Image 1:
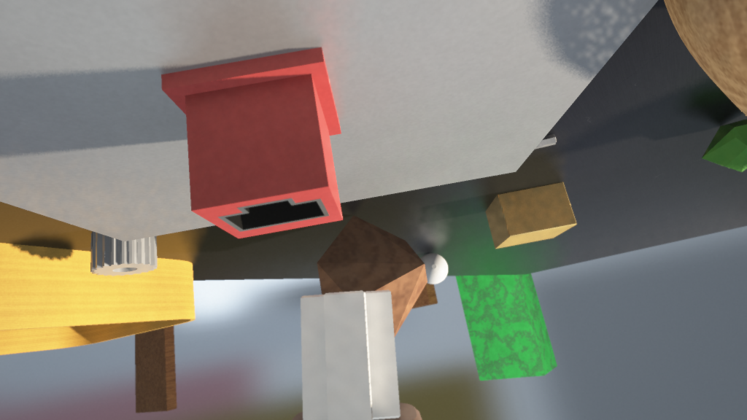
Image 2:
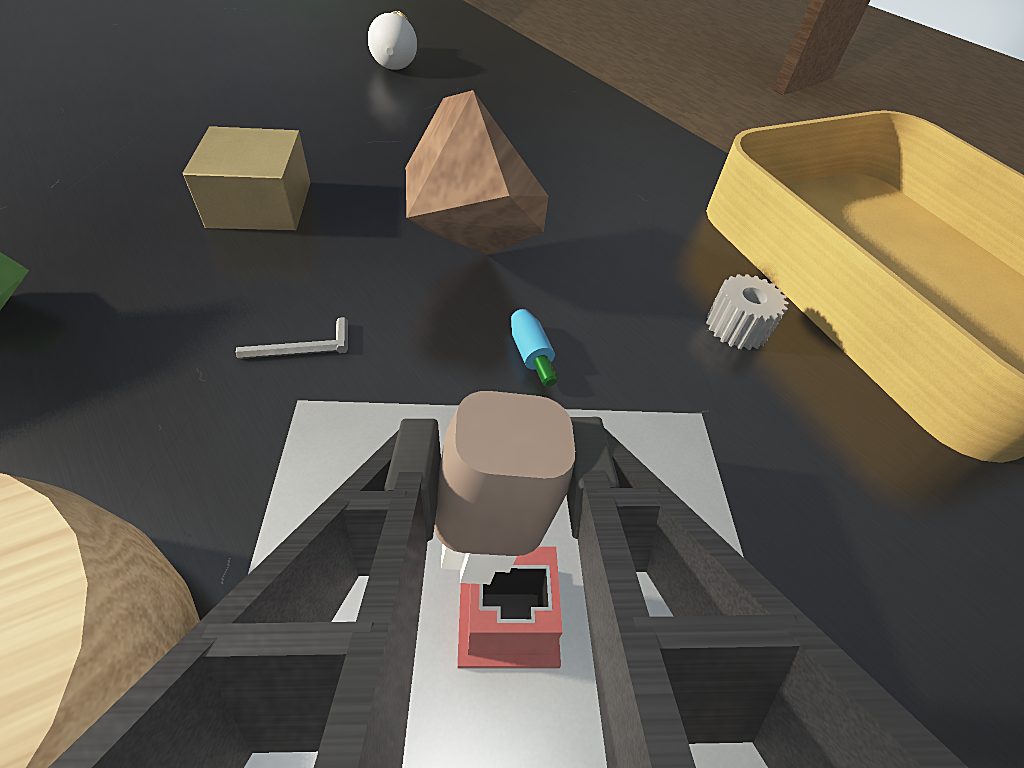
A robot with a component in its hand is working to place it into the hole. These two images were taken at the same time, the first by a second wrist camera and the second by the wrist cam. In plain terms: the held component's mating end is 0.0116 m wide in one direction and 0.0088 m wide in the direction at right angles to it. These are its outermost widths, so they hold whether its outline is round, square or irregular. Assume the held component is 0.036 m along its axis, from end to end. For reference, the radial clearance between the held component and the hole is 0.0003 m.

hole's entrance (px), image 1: [277, 216]
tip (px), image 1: [347, 294]
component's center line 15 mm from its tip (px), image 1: [353, 414]
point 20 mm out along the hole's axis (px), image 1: [294, 366]
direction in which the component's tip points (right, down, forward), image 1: [-0.07, -0.96, 0.26]
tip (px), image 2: [475, 552]
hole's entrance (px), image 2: [515, 587]
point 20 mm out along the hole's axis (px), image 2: [525, 543]
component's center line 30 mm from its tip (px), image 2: [506, 458]
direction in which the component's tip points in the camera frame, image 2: [-0.19, 0.64, 0.75]
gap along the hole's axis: 1.22 cm
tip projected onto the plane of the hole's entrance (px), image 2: [473, 577]
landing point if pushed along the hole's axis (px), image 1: [334, 209]

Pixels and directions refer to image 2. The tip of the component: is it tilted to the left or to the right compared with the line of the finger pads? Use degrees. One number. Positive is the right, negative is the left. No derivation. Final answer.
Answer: -10

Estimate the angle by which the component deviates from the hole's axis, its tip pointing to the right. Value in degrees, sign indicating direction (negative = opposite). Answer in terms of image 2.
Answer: -6

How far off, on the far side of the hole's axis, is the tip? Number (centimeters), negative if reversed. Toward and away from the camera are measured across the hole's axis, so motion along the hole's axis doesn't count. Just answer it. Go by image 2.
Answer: 0.04

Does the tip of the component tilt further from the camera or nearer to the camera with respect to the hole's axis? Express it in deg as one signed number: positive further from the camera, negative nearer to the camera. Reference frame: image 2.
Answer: -2

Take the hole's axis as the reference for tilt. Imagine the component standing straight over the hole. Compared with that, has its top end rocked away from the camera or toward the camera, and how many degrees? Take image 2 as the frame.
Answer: Away from the camera, 2 degrees.

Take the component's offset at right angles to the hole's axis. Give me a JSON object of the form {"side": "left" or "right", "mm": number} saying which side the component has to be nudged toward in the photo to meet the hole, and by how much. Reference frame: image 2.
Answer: {"side": "right", "mm": 8.0}

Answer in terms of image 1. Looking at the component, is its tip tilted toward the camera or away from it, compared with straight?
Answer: toward
